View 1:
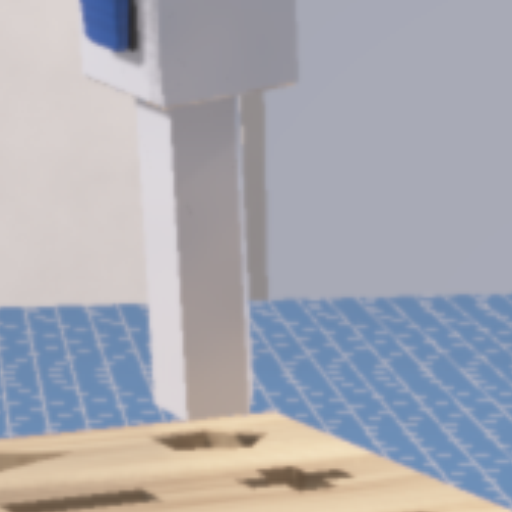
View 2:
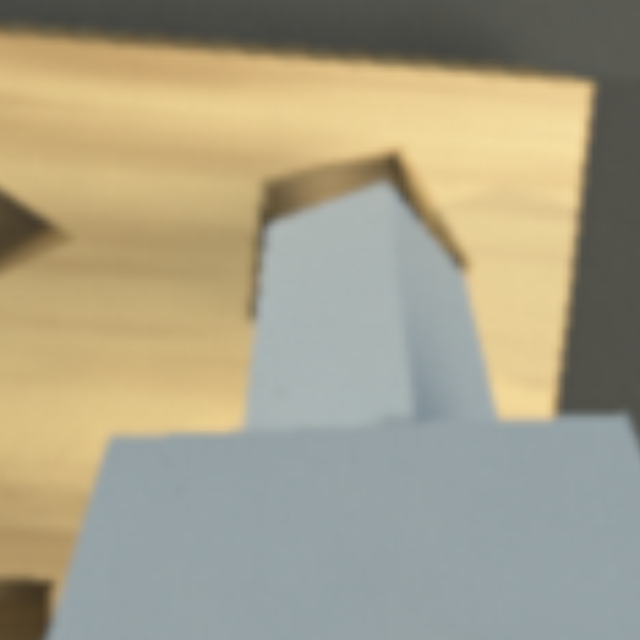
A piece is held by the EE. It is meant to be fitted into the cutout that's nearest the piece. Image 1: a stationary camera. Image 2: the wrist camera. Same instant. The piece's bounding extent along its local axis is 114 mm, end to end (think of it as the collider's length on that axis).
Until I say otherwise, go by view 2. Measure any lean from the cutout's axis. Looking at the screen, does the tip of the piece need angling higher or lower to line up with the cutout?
Lower
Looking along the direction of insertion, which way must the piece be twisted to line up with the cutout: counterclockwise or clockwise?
clockwise
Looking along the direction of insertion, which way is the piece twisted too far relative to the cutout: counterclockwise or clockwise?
counterclockwise
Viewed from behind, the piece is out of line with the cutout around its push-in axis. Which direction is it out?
Counterclockwise
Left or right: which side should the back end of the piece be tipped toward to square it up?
Right
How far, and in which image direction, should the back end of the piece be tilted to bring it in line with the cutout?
6.3° to the right
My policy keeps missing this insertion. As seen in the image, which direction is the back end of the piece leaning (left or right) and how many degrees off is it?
Left, 6.3 degrees
